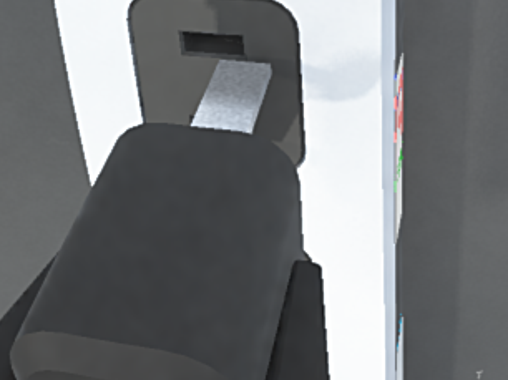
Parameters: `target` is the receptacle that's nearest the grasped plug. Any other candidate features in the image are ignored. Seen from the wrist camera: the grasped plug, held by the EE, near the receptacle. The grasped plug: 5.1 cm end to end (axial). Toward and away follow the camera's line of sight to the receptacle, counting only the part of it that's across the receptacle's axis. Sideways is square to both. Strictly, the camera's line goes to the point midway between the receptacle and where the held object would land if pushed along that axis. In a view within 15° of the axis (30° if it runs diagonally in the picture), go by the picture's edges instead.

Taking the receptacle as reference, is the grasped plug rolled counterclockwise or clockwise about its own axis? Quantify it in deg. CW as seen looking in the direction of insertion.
Clockwise, 1.2 degrees
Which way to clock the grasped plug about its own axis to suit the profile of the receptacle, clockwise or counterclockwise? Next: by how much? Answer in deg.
Counterclockwise, 1.2 degrees
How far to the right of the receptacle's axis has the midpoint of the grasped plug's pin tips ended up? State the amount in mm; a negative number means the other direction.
4.6
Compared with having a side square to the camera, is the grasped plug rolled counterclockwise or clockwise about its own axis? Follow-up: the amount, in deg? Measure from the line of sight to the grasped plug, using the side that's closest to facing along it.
Counterclockwise, 19.1 degrees
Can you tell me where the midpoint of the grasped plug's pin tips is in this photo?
[248, 108]
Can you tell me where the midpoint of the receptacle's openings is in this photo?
[217, 88]
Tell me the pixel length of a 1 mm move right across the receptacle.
8.0
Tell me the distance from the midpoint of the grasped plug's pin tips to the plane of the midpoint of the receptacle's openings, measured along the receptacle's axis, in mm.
1.5 mm
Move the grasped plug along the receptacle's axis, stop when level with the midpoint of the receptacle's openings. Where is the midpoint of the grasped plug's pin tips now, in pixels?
[251, 101]
